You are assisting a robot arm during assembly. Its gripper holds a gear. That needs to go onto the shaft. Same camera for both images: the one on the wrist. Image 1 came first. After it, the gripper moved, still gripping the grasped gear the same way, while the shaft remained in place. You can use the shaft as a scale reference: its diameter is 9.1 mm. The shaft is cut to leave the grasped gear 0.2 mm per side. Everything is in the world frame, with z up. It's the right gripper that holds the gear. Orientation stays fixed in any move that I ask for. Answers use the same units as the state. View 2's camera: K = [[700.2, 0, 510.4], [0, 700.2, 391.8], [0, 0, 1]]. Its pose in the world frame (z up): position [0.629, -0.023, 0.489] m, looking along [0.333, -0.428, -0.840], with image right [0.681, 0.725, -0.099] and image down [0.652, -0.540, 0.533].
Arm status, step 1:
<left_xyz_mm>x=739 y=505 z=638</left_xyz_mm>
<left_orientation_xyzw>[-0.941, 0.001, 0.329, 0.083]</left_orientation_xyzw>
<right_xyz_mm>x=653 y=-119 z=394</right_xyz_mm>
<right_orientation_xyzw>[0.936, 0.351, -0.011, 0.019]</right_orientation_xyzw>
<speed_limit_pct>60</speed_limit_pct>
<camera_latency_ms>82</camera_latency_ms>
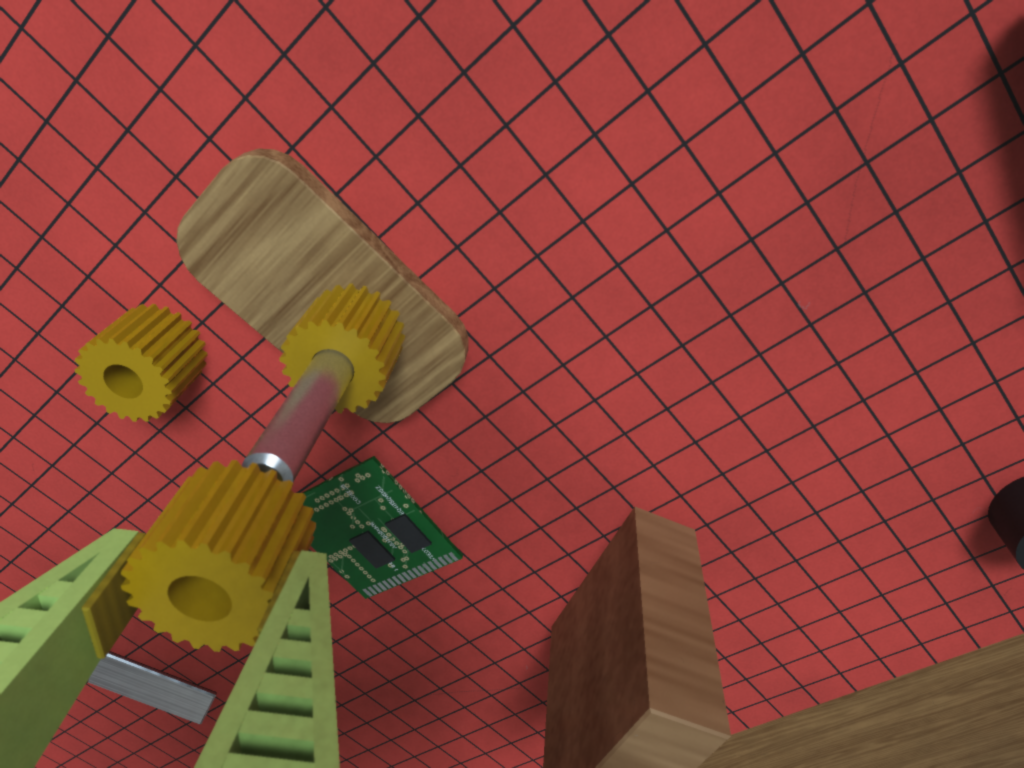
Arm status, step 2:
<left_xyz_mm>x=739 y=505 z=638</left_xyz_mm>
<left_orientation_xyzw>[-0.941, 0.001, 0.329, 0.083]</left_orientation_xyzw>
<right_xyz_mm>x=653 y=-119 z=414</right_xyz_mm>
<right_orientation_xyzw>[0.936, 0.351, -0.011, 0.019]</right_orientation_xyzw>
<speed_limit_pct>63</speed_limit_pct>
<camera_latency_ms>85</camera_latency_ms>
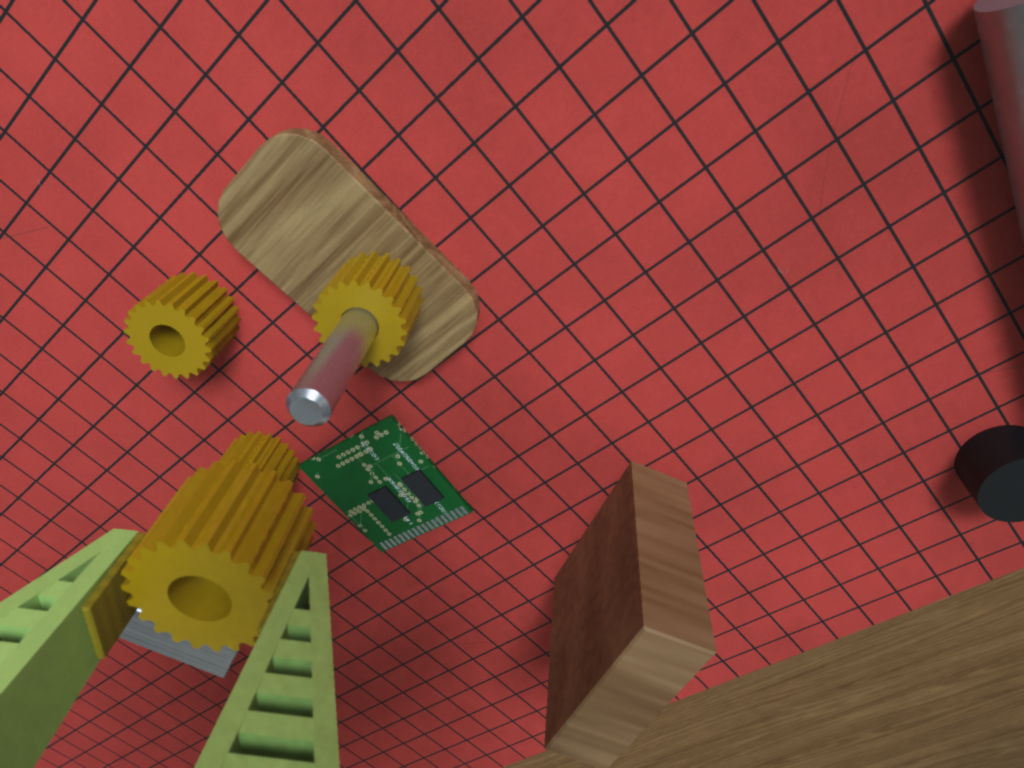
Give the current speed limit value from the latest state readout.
63%
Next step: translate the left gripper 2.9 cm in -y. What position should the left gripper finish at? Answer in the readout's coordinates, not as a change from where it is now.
x=739 y=476 z=638
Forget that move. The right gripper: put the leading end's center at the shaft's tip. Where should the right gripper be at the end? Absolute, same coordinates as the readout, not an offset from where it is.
x=651 y=-114 z=390
